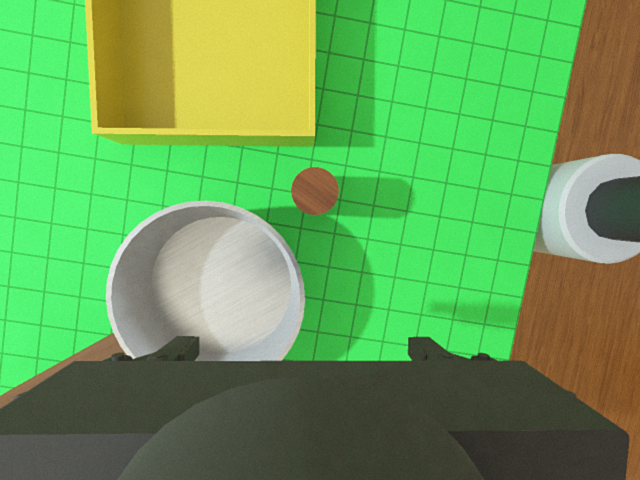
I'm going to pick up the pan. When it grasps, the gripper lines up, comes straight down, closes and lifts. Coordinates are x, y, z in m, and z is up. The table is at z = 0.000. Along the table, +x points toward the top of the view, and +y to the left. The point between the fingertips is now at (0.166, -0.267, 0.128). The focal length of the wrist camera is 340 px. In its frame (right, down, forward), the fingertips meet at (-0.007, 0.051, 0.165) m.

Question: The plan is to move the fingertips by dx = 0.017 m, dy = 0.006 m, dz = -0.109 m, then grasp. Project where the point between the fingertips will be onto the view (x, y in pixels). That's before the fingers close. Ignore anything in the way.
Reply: (297, 271)

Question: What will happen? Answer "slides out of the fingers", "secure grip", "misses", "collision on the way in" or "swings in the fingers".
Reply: swings in the fingers

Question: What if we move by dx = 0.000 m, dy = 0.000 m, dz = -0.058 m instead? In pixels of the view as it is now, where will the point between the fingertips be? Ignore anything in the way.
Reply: (305, 310)

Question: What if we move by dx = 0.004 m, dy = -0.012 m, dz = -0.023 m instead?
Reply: (327, 322)
